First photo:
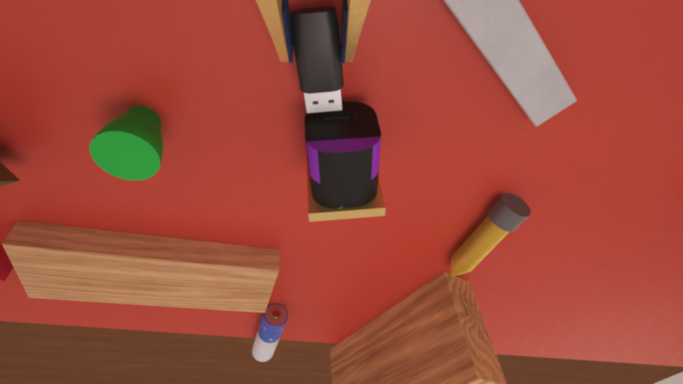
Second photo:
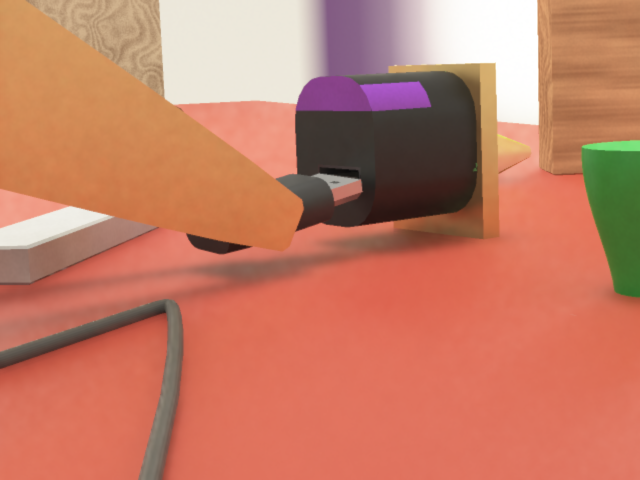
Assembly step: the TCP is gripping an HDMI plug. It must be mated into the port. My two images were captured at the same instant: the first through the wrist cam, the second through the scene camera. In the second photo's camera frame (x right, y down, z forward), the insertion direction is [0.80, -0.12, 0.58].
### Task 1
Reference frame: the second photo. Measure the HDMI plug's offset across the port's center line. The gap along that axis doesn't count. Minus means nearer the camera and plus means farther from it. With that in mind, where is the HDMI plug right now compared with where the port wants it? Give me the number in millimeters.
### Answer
-4 mm
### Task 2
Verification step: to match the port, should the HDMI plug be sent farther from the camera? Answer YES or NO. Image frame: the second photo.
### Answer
YES
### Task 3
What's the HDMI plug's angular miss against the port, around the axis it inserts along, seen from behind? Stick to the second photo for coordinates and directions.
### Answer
3 degrees clockwise
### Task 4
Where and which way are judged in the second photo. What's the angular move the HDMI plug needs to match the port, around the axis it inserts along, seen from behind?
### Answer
3 degrees counterclockwise
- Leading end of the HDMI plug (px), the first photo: (324, 109)
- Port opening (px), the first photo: (336, 116)
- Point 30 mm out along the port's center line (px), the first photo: (333, 43)
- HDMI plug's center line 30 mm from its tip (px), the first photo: (315, 30)
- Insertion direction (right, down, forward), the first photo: [0.02, 0.70, 0.71]
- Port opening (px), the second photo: (339, 179)
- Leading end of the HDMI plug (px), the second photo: (341, 186)
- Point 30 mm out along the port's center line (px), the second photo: (225, 192)
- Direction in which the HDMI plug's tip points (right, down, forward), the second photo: [0.76, -0.27, 0.59]
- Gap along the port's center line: 3 mm
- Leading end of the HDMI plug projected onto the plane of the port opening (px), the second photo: (351, 185)
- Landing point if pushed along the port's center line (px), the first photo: (325, 115)
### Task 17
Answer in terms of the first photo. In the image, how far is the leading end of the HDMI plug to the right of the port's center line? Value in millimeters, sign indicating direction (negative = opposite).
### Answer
-5
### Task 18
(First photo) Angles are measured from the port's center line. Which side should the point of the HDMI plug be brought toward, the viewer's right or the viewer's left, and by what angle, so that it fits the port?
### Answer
The viewer's left, 3°
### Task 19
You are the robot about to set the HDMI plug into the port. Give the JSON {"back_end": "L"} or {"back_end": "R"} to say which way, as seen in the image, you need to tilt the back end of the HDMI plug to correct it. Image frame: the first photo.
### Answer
{"back_end": "R"}
